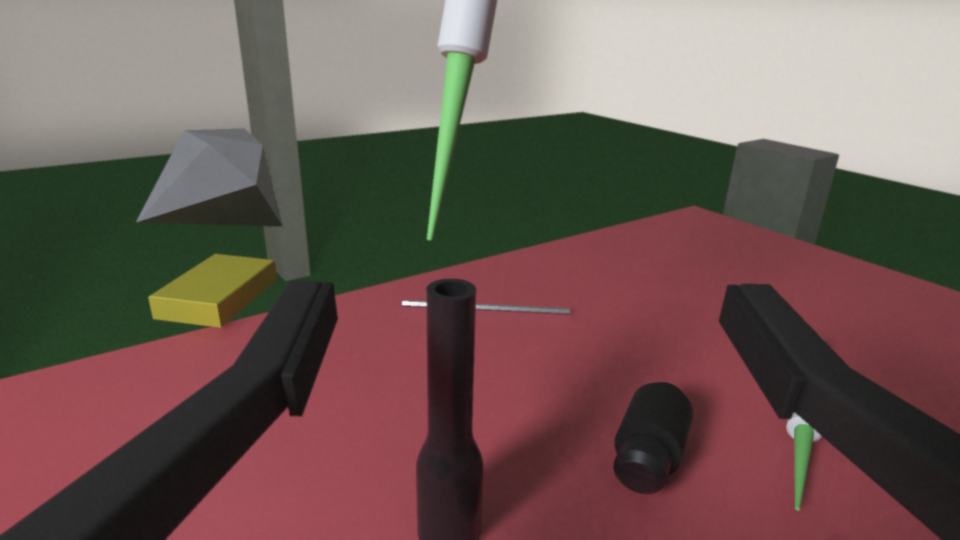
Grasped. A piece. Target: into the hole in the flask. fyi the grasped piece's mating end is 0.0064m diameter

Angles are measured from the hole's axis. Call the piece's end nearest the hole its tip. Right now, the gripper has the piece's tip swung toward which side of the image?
Left

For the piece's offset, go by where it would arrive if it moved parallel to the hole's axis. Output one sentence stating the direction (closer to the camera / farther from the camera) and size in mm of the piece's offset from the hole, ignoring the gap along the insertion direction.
The piece is 0.9 mm closer to the camera.

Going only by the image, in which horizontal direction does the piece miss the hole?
Leftward

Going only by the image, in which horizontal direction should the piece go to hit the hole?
Rightward

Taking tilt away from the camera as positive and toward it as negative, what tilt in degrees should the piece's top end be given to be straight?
-19°
